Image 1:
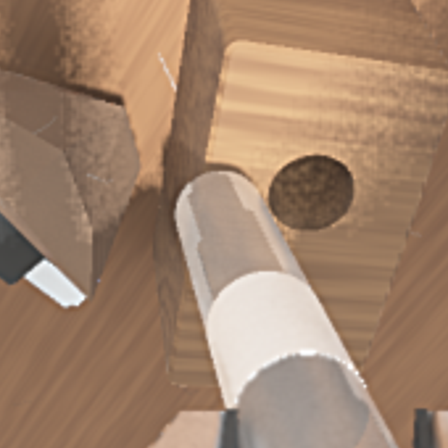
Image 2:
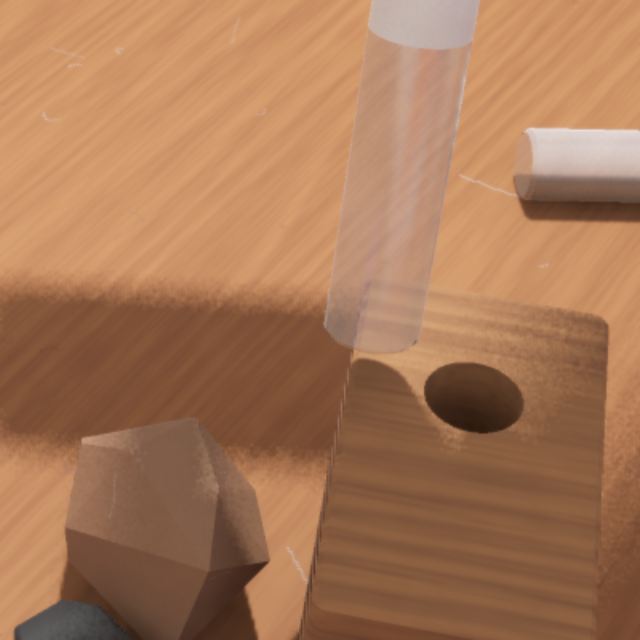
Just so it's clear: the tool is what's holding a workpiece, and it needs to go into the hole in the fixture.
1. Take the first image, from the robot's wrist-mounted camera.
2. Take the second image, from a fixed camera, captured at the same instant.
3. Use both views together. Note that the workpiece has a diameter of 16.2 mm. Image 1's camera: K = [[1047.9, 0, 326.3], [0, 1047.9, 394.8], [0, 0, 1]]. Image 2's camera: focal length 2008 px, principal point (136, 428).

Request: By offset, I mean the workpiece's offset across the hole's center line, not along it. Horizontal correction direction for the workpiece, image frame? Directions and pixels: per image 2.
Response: right
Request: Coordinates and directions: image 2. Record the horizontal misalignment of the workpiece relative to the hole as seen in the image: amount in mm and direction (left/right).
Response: 19 mm left
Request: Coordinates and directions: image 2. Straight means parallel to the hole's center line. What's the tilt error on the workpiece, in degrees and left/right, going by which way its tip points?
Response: 3° right
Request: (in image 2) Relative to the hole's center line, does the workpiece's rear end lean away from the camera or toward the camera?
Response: away
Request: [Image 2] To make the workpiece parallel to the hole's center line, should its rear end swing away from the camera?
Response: no
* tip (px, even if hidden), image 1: (219, 213)
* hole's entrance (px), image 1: (311, 194)
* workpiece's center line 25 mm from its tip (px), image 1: (238, 259)
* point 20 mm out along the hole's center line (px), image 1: (331, 253)
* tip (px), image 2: (371, 334)
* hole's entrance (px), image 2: (473, 397)
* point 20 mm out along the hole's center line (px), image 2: (497, 310)
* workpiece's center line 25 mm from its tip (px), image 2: (393, 197)
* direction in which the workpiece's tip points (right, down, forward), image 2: [-0.09, 0.86, 0.50]
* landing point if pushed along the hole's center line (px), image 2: (362, 376)
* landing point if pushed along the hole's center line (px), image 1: (213, 184)
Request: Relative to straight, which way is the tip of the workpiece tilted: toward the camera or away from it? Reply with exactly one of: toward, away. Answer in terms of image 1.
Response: away
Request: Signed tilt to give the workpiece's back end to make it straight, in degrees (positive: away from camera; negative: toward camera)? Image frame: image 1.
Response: +15°
